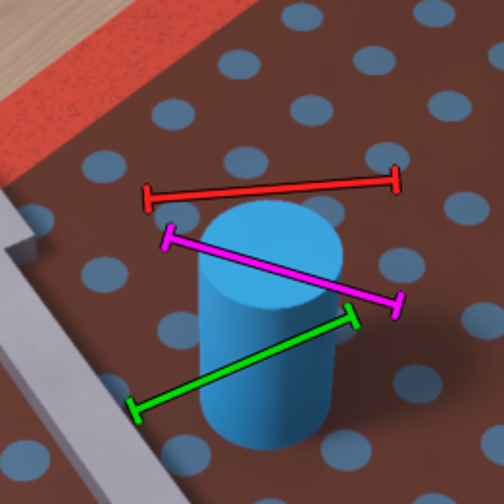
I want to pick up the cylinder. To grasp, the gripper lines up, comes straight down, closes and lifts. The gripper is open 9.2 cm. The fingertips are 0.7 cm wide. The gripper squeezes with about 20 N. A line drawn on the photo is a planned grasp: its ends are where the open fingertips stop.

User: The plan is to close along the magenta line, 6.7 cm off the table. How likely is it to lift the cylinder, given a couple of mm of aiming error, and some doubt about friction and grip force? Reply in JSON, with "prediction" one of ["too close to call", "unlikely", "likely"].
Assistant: {"prediction": "likely"}
